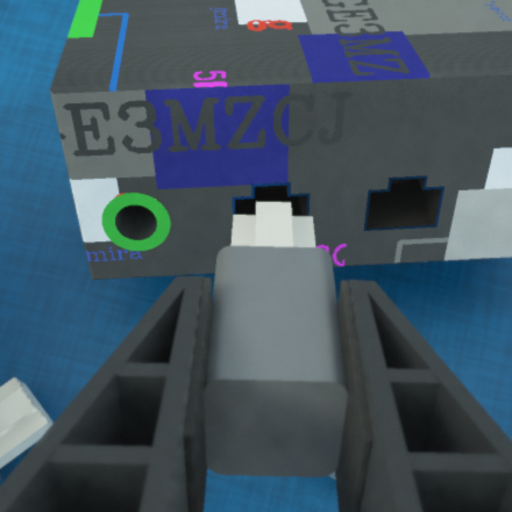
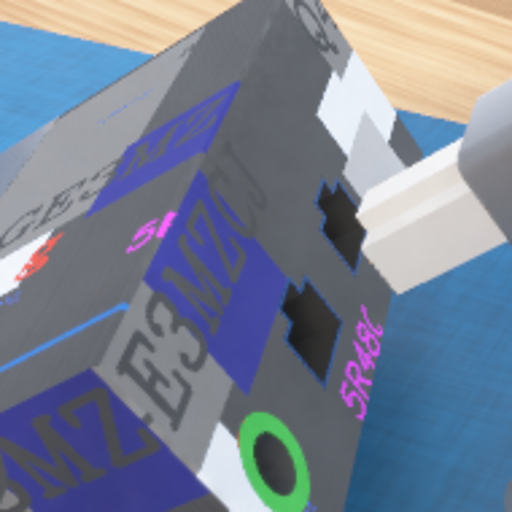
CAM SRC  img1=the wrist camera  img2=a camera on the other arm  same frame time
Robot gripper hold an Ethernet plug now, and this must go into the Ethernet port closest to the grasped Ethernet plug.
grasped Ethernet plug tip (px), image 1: (272, 234)
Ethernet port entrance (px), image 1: (271, 215)
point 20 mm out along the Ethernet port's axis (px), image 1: (282, 287)
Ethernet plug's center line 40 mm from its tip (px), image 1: (273, 426)
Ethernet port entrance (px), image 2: (314, 330)
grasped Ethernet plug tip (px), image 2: (390, 242)
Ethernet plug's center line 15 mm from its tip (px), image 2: (503, 183)
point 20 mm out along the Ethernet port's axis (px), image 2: (458, 263)
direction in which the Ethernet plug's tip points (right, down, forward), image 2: [-0.79, 0.32, 0.52]
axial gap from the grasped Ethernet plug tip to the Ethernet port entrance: 15.3 mm
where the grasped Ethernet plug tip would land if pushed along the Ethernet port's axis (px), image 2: (279, 296)
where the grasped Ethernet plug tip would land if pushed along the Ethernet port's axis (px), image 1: (263, 182)

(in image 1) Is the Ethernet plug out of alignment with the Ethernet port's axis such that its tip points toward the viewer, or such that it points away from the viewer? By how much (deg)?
away, 4°

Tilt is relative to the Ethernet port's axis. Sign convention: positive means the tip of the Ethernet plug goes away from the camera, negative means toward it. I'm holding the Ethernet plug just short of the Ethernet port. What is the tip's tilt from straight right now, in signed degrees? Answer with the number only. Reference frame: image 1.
4

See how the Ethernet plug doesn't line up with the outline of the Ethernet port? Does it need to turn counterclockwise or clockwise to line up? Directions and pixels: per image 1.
counterclockwise

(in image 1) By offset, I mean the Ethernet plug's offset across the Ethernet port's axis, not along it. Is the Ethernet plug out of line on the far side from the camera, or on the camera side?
On the camera side, 6.6 mm.

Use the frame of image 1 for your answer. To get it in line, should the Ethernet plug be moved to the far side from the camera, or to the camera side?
To the far side from the camera, 6.6 mm.

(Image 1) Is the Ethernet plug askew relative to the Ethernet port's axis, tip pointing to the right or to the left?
right

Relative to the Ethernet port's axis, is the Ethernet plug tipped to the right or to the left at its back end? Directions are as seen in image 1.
left
